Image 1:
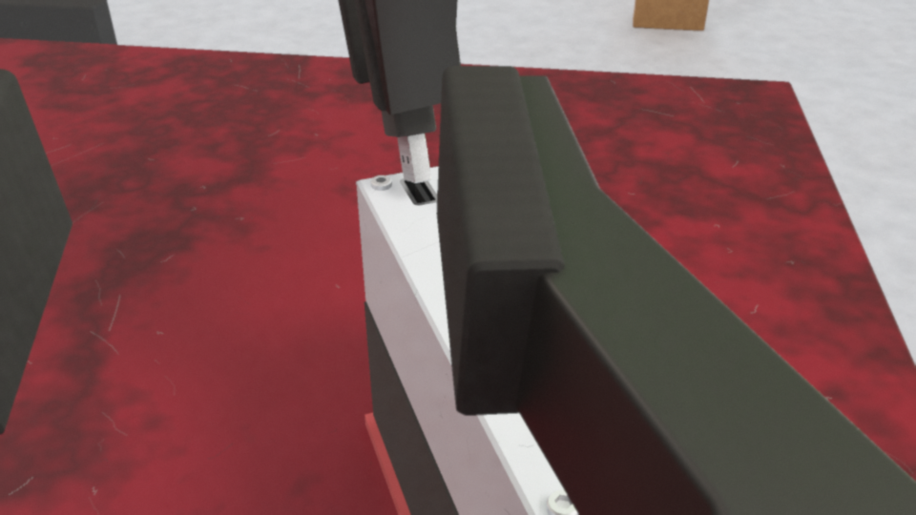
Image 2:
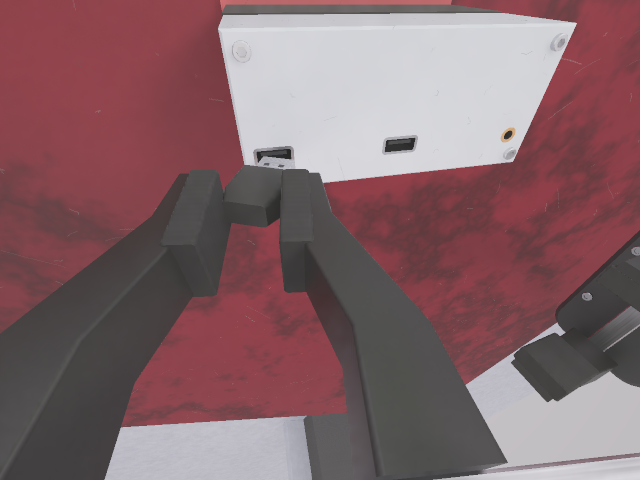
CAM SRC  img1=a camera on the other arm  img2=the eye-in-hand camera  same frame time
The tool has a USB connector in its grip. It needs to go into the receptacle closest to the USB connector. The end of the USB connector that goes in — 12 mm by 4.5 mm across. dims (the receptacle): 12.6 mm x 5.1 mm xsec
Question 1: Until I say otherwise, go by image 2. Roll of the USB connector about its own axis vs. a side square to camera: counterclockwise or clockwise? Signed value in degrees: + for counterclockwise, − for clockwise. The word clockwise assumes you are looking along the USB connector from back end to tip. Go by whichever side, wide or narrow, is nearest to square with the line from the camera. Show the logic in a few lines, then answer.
Across its tip, its midline runs from (264, 161) to (295, 165)
Square to the camera, that would run from (265, 153) to (293, 173)
So it's rolled about 34° counterclockwise
Answer: 34
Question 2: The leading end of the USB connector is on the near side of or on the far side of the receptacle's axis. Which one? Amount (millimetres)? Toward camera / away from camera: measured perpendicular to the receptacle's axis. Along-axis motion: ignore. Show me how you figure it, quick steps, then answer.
Image 2: tip at (279, 163), receptacle at (274, 156)
Image 1: tip at (417, 180), receptacle at (419, 190)
Let g be the gap along the axis, d the offset away from image 2's camera, and s the offset to the right in image 2
s ≈ 1.4 mm
In image 2 it looks 2.7 mm out along the axis: 0.44 g + 0.9 d - 0.01 s = 2.7
In image 1 it looks 2.7 mm out along the axis: 0.86 g - 0.19 d - 0.47 s = 2.7
Solving: g = 4.1 mm, d = 1.0 mm
Answer: far side, 1.0 mm
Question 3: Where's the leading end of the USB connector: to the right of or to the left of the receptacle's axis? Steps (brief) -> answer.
Tip at (279, 163), receptacle at (274, 156)
Gap along the axis ≈ 4.1 mm
Pushed straight in, it lands at (278, 158)
Its miss has a component of 3.7 px right
Scale that way ≈ 2.68 px/mm
Offset = 3.7 / 2.68 = 1.4 mm
Answer: right
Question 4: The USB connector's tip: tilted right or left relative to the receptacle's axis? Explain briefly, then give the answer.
Tip at (279, 163)
30 mm back along its center line: (247, 211)
If it were straight, that would be at (290, 211)
The difference has a component of 42.3 px left
At about 3.48 px/mm, that's 42.3 / 3.48 = 12.2 mm
Its back end leans asin(12.2 / 30) = 24° that way, so its tip points right
Answer: right
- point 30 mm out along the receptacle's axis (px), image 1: (416, 83)
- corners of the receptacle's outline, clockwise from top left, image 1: (403, 180), (421, 177), (436, 200), (417, 203)
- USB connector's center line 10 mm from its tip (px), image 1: (411, 141)
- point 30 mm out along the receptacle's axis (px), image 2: (283, 201)
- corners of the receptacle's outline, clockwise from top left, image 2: (256, 151), (290, 148), (291, 161), (258, 164)
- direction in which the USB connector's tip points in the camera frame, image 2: [0.19, -0.65, 0.74]
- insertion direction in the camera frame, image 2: [-0.22, -0.64, 0.73]
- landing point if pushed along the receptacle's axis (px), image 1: (417, 193)
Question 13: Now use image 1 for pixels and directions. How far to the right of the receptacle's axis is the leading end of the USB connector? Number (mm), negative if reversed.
-0.5
